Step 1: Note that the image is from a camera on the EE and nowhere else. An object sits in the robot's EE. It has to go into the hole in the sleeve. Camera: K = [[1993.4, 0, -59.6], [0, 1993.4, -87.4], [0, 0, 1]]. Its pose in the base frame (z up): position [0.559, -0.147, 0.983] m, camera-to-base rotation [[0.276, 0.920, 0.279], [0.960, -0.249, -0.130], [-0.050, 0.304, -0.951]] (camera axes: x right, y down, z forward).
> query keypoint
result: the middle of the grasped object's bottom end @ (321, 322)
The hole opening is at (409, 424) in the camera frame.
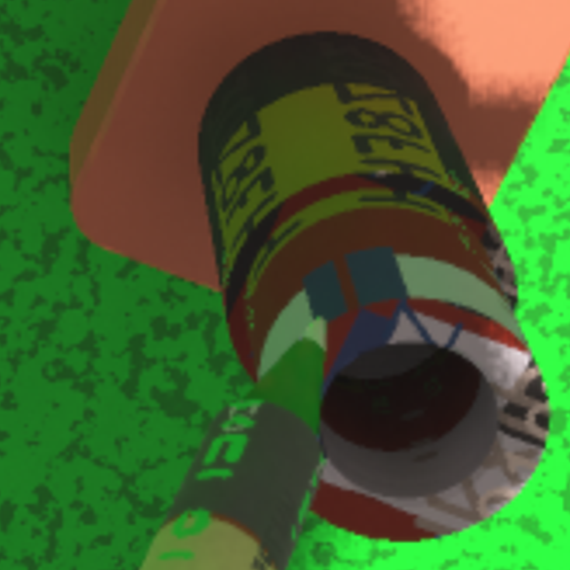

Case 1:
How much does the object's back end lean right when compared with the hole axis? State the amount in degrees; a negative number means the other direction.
-21
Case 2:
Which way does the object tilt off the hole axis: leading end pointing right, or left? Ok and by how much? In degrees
Right, 21 deg
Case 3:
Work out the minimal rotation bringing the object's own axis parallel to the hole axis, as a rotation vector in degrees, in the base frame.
[-21, 1, 0]
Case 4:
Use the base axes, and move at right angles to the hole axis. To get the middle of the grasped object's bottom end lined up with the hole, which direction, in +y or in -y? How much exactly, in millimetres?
+y, 5.4 mm
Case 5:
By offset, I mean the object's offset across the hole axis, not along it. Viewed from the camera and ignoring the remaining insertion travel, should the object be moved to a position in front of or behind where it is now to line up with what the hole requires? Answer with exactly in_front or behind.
behind
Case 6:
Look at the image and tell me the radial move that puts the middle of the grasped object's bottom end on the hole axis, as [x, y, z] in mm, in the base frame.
[15.4, 5.4, 0.0]
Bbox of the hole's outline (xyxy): [318, 345, 500, 502]
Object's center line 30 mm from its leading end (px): (228, 535)
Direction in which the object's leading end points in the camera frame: [0.39, -0.36, 0.85]
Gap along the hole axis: 5.4 mm
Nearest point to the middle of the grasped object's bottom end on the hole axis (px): (419, 458)
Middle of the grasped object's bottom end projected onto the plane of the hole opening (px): (313, 292)
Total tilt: 21 deg
